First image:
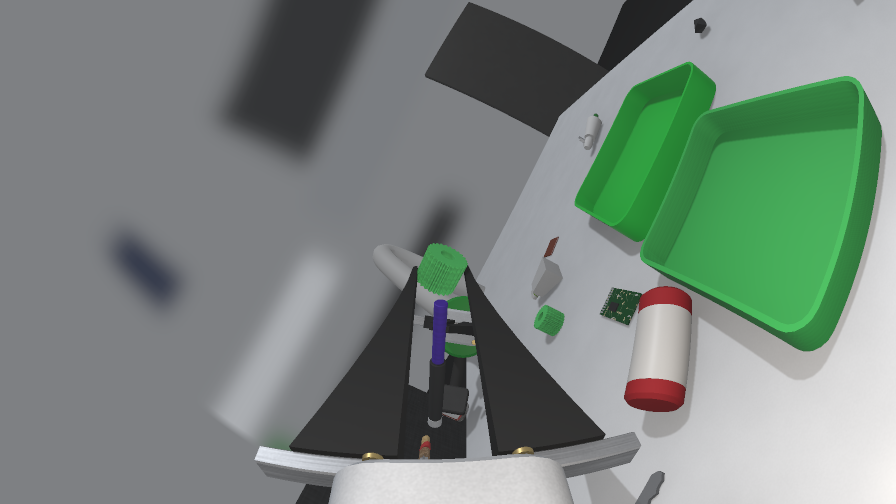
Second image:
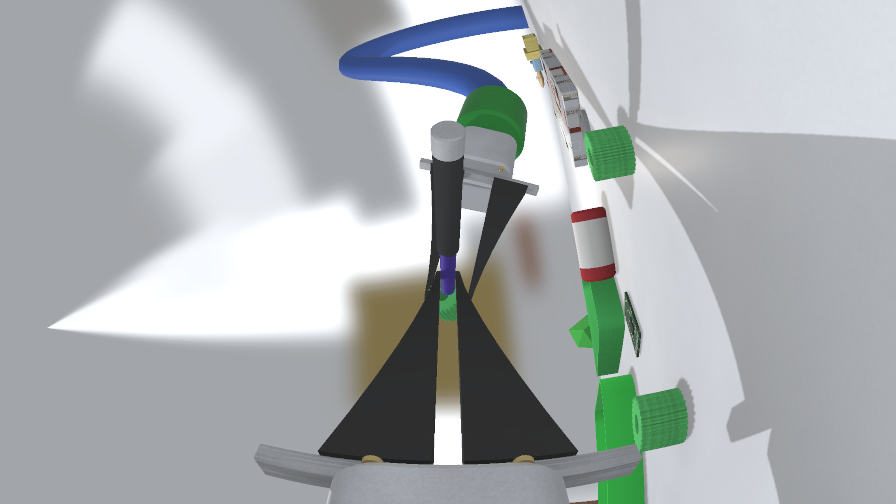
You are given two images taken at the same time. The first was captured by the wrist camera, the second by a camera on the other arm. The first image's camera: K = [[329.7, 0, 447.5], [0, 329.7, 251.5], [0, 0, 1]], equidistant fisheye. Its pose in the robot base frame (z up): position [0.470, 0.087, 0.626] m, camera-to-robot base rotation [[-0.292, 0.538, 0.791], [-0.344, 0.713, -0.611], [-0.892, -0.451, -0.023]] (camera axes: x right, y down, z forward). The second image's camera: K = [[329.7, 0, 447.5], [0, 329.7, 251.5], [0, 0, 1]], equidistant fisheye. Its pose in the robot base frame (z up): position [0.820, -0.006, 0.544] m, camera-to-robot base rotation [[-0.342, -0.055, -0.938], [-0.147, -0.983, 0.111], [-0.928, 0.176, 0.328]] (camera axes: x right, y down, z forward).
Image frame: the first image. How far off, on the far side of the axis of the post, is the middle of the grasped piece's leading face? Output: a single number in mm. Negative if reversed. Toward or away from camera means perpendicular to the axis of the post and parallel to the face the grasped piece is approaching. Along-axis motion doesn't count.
-1.8

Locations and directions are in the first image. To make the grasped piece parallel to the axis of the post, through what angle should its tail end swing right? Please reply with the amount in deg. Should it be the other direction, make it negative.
-21
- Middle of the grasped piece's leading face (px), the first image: (434, 282)
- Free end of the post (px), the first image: (441, 302)
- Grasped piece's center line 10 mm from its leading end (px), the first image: (441, 267)
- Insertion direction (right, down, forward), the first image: [-0.06, 0.91, 0.40]
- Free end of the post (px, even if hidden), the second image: (447, 289)
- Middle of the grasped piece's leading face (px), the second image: (442, 295)
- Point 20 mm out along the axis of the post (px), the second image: (447, 302)
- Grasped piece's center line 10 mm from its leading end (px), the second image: (447, 301)
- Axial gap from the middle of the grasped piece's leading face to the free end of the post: 14.2 mm
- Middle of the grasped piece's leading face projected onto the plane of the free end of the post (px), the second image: (441, 285)
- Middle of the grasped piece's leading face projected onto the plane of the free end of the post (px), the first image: (433, 303)
